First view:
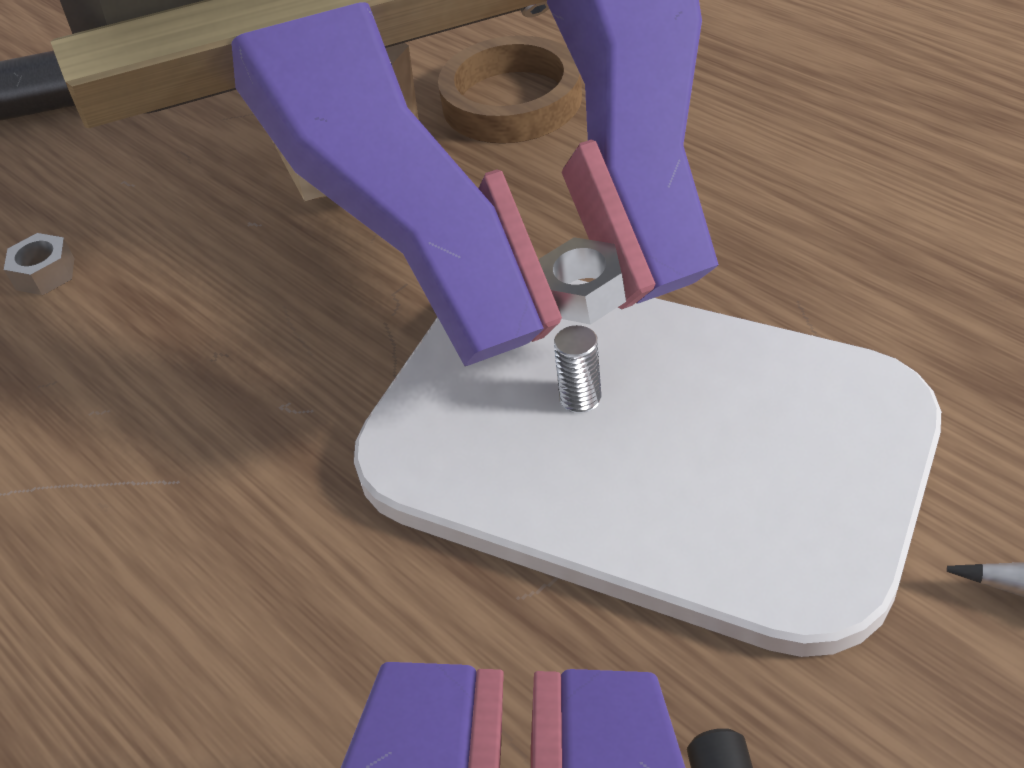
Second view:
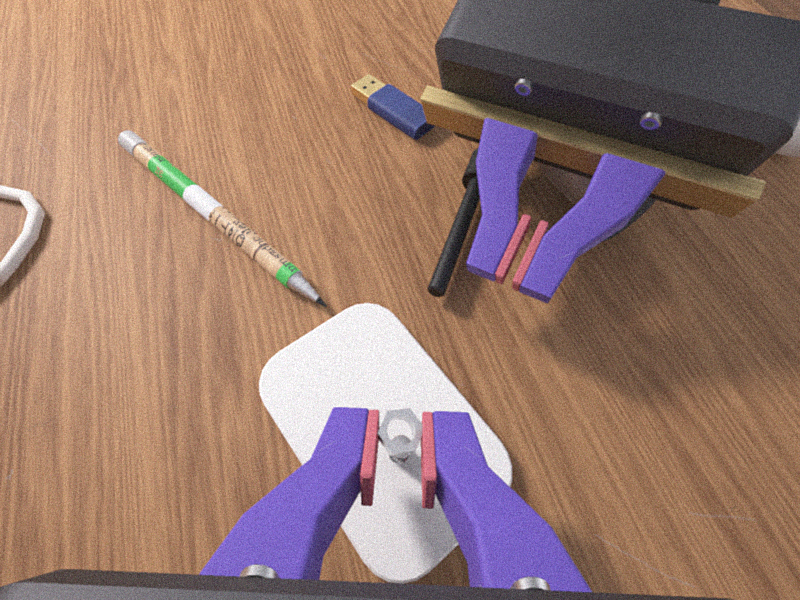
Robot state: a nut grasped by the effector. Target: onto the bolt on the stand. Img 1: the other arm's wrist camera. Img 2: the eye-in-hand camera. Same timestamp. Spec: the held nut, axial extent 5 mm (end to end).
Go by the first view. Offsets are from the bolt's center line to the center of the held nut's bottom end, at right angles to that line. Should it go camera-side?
No.
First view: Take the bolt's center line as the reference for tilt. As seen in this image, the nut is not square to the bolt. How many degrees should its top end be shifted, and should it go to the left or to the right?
5 degrees, to the right
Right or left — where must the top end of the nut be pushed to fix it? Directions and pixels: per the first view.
It must be pushed to the right.
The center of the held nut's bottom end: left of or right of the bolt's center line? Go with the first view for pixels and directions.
right
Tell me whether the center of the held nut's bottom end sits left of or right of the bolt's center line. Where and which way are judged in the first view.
right
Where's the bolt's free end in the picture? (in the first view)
(575, 339)
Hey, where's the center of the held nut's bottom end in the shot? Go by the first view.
(585, 295)
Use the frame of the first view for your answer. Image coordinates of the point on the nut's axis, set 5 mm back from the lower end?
(579, 266)
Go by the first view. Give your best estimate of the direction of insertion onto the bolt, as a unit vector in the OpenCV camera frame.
[0.10, 0.67, 0.74]
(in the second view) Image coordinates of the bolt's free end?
(401, 446)
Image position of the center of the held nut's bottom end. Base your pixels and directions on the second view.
(398, 433)
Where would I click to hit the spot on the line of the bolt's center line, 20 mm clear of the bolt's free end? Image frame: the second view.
(406, 430)
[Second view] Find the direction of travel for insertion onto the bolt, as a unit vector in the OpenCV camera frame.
[-0.06, 0.47, 0.88]
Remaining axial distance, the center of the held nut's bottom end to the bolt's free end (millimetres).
8.6 mm
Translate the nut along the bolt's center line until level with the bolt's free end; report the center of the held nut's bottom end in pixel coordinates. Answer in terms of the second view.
(396, 439)
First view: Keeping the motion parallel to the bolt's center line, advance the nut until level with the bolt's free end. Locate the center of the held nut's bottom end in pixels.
(588, 343)
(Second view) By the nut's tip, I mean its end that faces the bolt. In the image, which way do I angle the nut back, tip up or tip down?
Tip down
